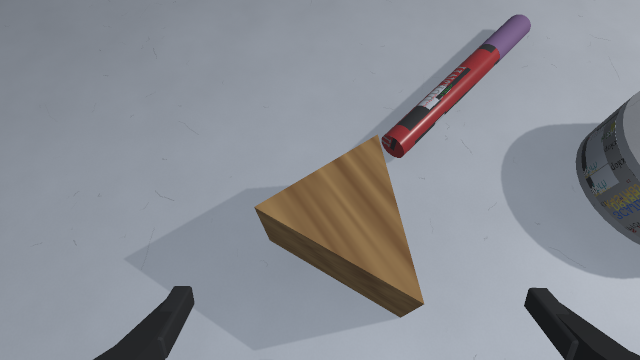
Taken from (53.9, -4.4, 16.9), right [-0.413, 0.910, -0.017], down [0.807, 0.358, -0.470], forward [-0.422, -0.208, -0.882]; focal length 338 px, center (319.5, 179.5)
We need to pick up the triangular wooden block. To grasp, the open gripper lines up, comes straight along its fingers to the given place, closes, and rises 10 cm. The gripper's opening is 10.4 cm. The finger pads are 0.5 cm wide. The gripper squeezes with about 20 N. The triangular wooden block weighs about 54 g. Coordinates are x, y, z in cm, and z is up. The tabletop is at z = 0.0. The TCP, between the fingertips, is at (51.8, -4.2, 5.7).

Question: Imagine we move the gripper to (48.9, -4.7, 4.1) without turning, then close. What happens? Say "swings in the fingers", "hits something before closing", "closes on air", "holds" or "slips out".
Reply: slips out

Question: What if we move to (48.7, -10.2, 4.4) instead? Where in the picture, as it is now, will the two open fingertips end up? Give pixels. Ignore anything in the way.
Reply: (130, 170) and (375, 170)
